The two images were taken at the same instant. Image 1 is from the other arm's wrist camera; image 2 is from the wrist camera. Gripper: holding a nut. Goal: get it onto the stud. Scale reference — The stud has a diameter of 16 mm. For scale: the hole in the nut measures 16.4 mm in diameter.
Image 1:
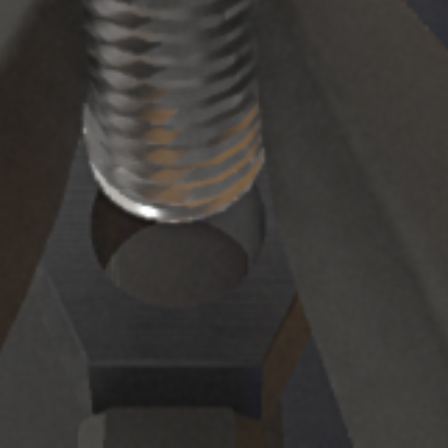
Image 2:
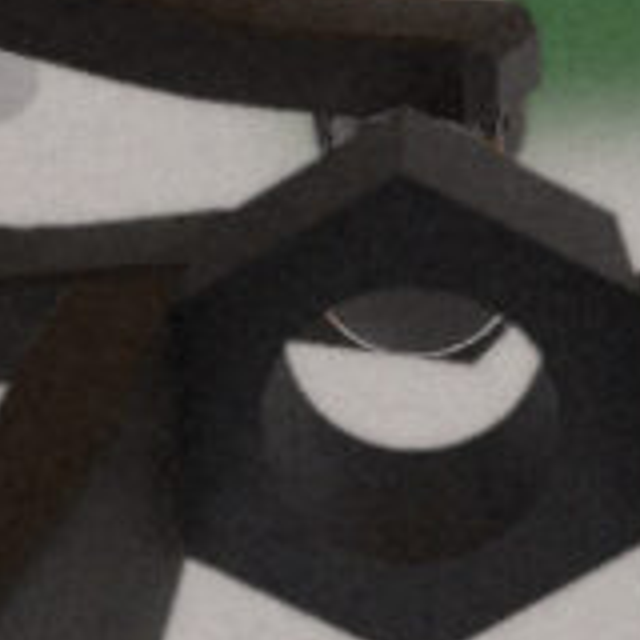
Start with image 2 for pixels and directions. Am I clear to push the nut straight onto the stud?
Yes. It's lined up and straight, so guide it straight on.
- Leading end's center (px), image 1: [178, 219]
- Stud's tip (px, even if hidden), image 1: [176, 141]
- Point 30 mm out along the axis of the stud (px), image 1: [182, 320]
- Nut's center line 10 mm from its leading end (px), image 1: [179, 277]
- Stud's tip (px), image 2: [414, 258]
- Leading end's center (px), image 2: [414, 328]
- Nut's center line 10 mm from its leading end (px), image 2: [411, 399]
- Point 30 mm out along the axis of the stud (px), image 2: [406, 465]
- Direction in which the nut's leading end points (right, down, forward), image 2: [0.00, -0.20, 0.98]
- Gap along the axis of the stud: 12.1 mm
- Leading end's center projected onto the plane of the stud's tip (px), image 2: [416, 260]
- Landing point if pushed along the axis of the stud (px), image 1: [175, 140]
